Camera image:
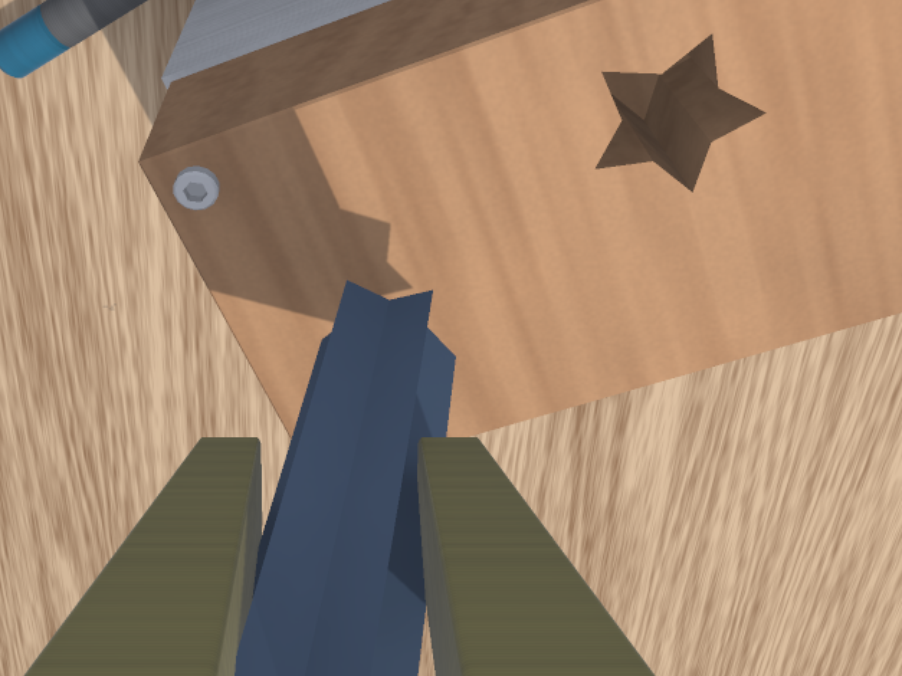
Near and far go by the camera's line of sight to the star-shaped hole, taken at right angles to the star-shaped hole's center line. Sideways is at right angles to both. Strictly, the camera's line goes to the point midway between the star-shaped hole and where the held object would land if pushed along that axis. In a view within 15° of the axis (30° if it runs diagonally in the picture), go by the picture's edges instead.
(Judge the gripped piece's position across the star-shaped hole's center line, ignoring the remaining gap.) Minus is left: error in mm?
-40 mm
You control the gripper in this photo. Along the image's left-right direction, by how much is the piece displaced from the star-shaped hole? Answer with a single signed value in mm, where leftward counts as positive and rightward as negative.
+40 mm
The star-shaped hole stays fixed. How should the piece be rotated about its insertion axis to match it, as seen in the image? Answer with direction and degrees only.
counterclockwise 21 degrees
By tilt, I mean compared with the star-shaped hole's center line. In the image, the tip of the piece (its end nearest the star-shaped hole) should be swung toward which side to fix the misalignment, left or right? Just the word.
left
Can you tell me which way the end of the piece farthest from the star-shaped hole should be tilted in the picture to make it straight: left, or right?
Right
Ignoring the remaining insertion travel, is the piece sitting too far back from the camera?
Yes.
